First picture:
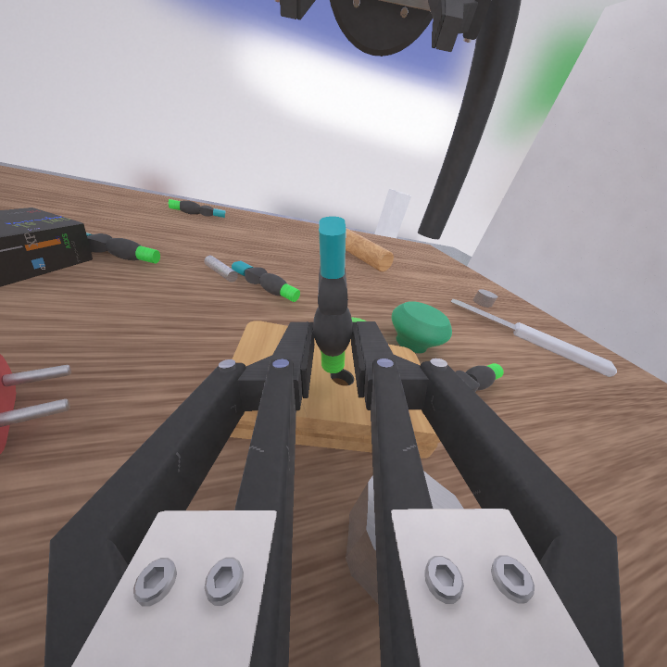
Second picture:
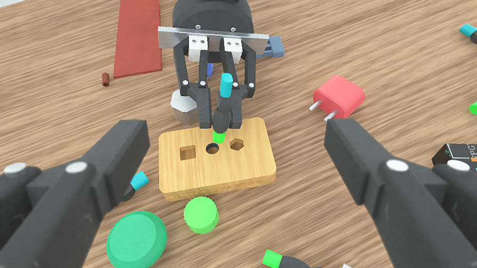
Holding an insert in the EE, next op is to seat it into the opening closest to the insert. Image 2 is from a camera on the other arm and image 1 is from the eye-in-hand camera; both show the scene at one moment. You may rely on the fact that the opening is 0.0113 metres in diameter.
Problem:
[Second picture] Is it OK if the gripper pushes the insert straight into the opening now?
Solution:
Not yet. Tilt the insert's upper end 15° left and 10° toward the camera, pivoting on its leading end. Move the insert 7.1 mm left and 1.9 mm toward the camera. Then slide it straight in.
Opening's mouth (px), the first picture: (342, 376)
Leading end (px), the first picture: (333, 364)
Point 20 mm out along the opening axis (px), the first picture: (353, 344)
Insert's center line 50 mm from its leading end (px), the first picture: (332, 270)
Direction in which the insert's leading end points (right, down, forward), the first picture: [0.00, 0.70, 0.71]
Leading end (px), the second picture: (218, 139)
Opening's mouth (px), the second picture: (212, 148)
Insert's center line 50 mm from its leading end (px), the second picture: (224, 94)
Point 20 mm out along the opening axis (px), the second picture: (209, 136)
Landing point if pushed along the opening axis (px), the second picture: (219, 145)
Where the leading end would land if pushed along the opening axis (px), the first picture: (328, 378)

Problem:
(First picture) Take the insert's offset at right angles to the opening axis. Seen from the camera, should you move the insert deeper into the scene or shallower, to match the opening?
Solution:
Deeper

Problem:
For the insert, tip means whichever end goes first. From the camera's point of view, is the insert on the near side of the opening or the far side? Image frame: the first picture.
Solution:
The near side.
